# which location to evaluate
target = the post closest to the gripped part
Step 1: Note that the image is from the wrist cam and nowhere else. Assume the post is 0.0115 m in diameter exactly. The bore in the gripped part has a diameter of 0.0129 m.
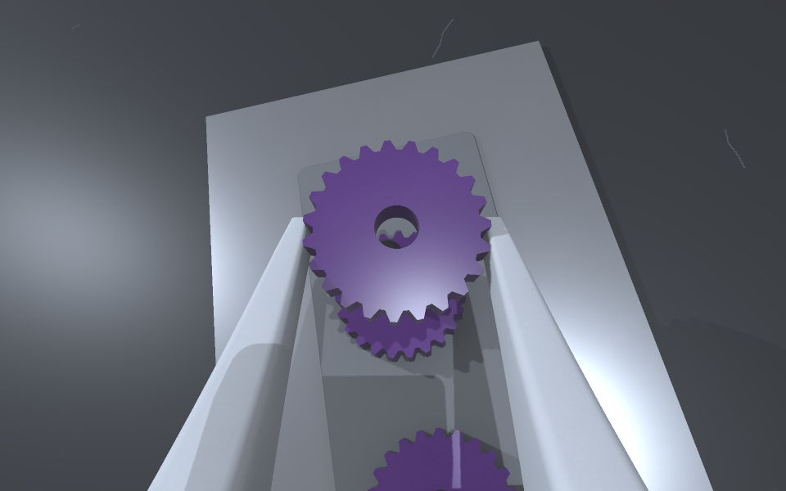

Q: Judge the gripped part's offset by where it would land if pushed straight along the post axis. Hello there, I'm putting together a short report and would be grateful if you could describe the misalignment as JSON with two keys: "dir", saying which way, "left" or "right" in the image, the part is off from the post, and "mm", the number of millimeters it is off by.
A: {"dir": "right", "mm": 5}

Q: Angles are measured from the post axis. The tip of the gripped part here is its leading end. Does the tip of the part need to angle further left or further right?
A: Further right

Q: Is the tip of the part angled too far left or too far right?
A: Too far left

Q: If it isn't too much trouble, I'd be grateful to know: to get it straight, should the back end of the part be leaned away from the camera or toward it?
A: Away

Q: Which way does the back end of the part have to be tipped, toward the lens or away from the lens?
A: Away from the lens
